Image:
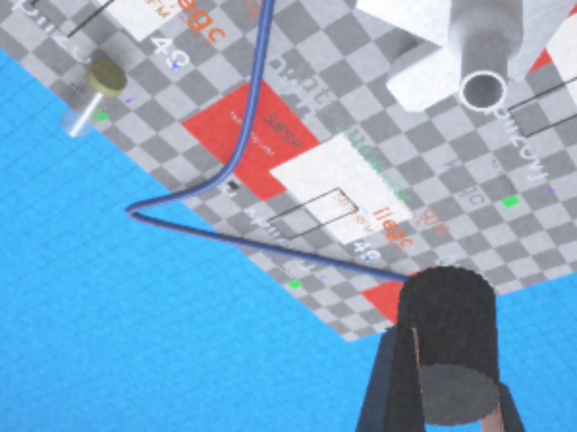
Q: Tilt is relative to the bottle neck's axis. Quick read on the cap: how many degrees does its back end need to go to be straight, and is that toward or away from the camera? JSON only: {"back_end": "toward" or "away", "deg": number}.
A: {"back_end": "away", "deg": 5}
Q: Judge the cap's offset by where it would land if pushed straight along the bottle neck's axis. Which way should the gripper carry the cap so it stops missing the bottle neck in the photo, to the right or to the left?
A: It should carry it to the right.
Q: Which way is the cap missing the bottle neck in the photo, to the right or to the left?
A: It's missing it to the left.
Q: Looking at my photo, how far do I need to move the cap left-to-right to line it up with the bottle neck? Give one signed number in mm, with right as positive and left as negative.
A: +6.2 mm
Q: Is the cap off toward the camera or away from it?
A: toward
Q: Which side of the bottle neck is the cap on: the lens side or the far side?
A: the lens side
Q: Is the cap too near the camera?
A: Yes
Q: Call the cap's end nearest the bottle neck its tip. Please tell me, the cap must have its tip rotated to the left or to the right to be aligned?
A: To the right.
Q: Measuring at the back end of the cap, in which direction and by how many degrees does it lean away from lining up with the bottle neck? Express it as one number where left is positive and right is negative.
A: -2°
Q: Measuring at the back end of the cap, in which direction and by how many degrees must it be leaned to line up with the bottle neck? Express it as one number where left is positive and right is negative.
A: +2°
